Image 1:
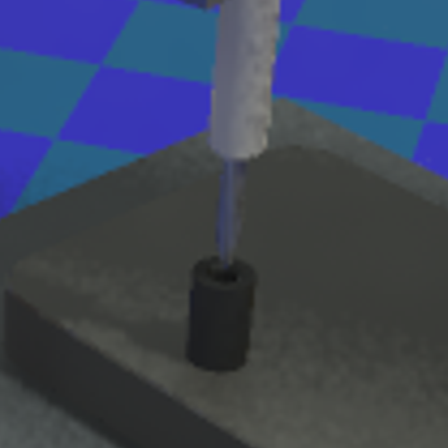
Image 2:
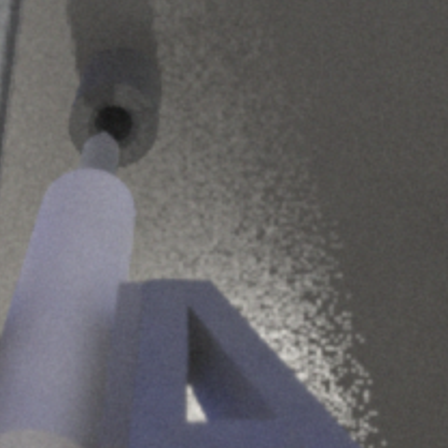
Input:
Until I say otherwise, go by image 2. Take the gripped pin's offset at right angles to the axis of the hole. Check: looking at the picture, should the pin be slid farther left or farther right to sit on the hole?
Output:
Farther right
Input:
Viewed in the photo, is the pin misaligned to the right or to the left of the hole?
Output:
Left
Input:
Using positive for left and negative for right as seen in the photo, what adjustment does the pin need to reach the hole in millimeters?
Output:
-0.7 mm
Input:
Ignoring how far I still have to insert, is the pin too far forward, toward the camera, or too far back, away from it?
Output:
It's too far back.
